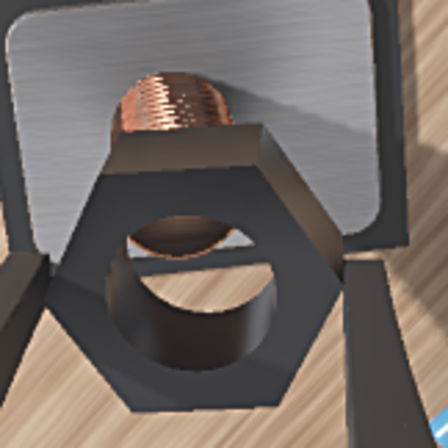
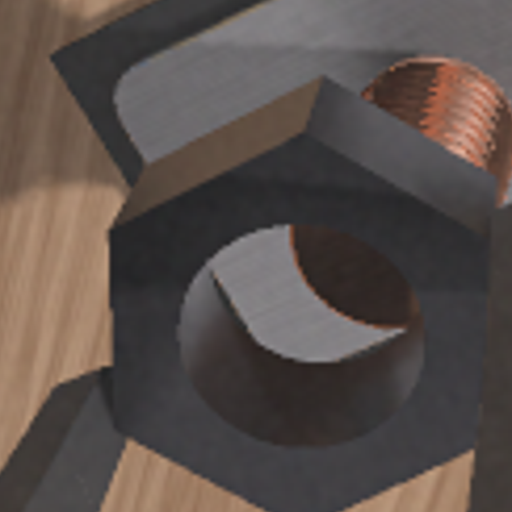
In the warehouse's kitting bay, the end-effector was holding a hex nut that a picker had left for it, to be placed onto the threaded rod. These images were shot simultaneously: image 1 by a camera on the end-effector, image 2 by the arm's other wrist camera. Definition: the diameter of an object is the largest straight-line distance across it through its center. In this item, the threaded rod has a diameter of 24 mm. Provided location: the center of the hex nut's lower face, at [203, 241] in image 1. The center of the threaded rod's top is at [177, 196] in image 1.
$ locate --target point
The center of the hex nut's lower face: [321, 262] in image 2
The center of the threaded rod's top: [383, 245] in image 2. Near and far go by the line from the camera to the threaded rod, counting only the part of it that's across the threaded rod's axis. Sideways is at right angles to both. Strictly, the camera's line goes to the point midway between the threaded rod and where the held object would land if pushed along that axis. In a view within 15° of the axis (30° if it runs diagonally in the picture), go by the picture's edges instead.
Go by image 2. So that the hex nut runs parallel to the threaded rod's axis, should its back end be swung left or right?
Left
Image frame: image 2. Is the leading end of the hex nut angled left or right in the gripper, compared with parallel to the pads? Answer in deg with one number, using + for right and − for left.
0
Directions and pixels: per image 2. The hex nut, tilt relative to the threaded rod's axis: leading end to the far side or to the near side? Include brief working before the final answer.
If it were straight, the hex nut would be seen about 28° from end-on
It's seen about 23° from end-on
Its back end leans 28 - 23 = 5° to the near side, so its leading end points to the far side
Final answer: Far side
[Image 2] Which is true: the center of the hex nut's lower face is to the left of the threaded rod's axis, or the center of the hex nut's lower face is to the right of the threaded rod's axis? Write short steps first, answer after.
Leading end at [321, 262], threaded rod at [383, 245]
Gap along the axis ≈ 10.2 mm
Pushed straight on, it lands at [341, 226]
Its miss has a component of 46.4 px left
Scale that way ≈ 8.5 px/mm
Offset = 46.4 / 8.5 = 5.5 mm
Final answer: Left
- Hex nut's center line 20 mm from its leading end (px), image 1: [191, 294]
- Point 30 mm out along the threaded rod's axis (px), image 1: [183, 271]
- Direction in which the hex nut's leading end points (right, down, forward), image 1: [-0.01, -0.31, 0.95]
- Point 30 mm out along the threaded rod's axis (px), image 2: [327, 365]
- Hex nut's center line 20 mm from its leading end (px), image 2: [302, 337]
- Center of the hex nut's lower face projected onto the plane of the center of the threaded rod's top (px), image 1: [200, 217]
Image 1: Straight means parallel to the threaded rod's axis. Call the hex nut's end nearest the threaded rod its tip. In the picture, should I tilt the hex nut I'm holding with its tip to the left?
Yes
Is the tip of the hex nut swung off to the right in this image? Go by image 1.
Yes.
